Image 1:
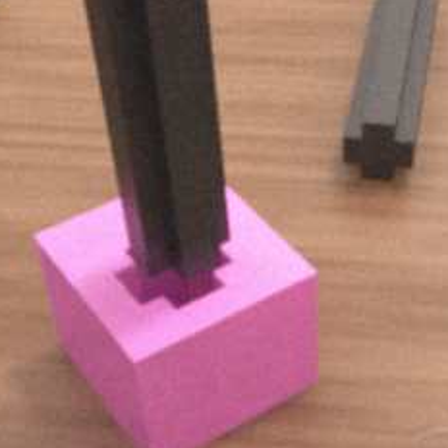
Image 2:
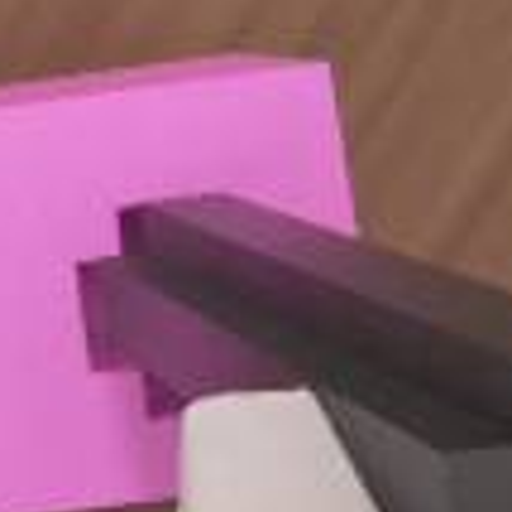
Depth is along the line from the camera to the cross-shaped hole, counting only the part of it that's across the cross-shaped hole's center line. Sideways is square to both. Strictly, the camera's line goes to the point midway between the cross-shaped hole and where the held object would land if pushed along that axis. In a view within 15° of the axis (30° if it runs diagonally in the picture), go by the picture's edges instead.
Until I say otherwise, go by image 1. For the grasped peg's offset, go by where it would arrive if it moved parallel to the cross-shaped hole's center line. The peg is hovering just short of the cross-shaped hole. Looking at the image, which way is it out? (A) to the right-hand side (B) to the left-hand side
A
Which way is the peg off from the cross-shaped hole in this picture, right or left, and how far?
Right, 1.5 mm
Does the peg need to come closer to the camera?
Yes.
